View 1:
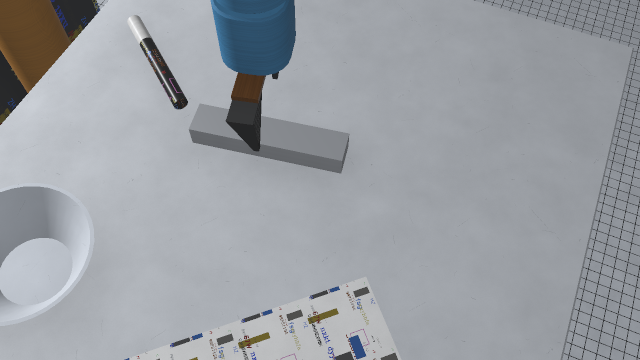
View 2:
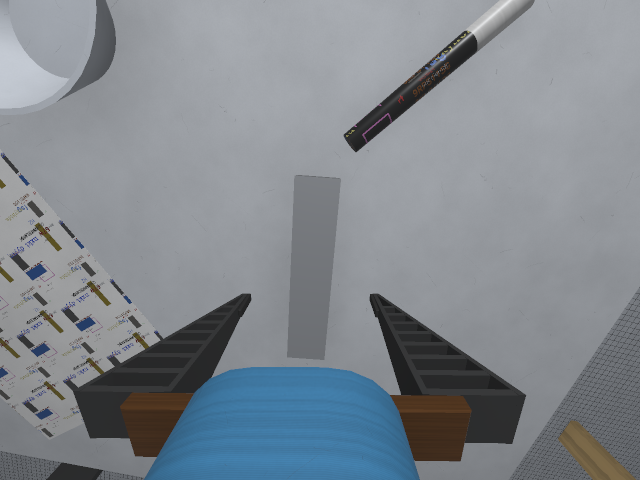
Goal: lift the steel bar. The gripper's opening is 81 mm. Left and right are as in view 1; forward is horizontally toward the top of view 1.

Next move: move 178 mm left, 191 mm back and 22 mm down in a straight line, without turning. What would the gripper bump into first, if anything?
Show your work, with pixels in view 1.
Path of the gripper's tip: (266, 111) to (44, 310)
Height above the table: 55 mm to 33 mm
After 222 mm, a finger hits the bowl at (91, 225).
Answer: The bowl
